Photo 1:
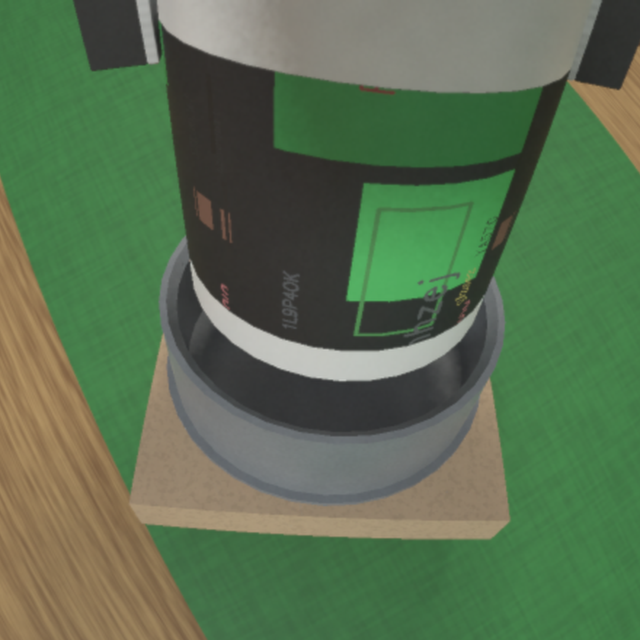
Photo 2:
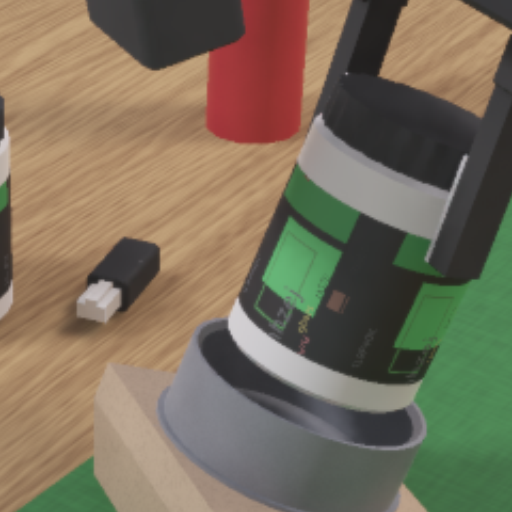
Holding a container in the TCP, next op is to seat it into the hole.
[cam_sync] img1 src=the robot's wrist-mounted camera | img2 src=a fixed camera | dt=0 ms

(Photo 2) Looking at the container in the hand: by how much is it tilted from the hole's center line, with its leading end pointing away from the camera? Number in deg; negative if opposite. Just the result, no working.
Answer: 0

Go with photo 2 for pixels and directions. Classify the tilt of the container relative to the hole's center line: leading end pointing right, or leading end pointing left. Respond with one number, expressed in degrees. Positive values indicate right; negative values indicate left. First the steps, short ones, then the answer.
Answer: Leading end at [318, 362]
50 mm back along its center line: [384, 216]
If it were straight, that would be at [384, 216]
The difference has a component of 0.0 px left
At about 3.45 px/mm, that's 0.0 / 3.45 = 0.0 mm
Its tail end leans asin(0.0 / 50) = 0° that way
Final answer: 0
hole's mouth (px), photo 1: [335, 286]
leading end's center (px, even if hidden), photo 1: [338, 265]
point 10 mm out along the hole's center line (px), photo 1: [339, 253]
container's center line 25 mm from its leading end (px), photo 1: [350, 167]
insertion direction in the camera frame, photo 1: [-0.03, 0.53, 0.85]
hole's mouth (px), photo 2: [309, 380]
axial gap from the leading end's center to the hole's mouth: 6.4 mm
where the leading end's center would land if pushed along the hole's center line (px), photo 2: [309, 380]
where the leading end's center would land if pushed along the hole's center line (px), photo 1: [335, 286]
